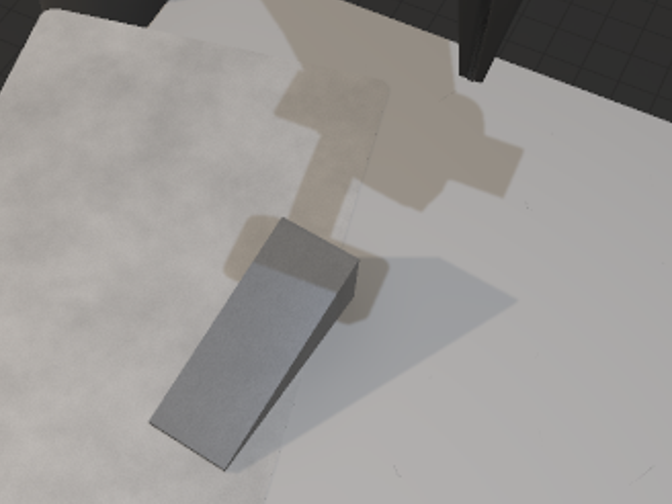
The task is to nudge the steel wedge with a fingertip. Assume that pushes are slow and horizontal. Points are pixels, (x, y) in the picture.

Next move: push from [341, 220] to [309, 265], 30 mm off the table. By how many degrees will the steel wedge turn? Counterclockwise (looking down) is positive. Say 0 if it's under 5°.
0
